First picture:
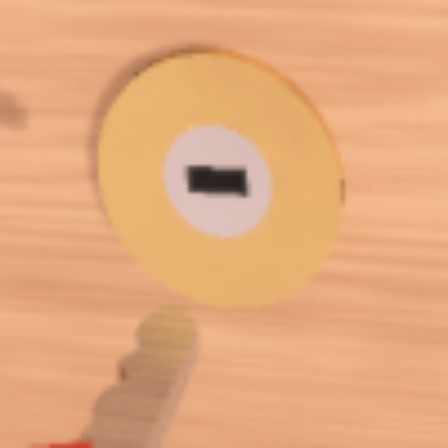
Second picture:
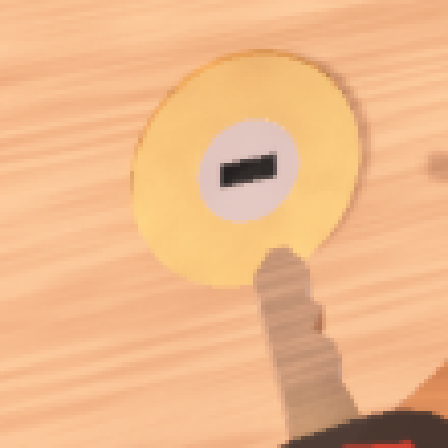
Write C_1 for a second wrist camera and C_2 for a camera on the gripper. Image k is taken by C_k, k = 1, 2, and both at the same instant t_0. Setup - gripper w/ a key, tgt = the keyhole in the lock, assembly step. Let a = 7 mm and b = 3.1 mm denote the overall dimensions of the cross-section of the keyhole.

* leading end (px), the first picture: (175, 318)
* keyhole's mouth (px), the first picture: (217, 180)
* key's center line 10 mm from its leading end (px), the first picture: (145, 381)
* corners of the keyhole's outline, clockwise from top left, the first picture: (185, 164), (246, 168), (248, 196), (188, 192)
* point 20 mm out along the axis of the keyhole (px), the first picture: (178, 298)
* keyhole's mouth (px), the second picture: (248, 170)
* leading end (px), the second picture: (277, 258)
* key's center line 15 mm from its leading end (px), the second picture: (309, 369)
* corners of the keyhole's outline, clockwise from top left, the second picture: (219, 164), (276, 152), (277, 176), (221, 189)
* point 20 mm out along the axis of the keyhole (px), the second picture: (273, 272)
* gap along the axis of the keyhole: 20 mm
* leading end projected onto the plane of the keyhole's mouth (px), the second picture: (251, 156)
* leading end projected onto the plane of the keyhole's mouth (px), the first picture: (214, 195)
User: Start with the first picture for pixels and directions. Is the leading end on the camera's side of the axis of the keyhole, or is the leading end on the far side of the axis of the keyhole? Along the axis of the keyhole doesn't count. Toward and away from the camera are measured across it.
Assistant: far side
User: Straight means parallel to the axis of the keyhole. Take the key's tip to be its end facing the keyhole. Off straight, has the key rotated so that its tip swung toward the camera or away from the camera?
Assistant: Away from the camera
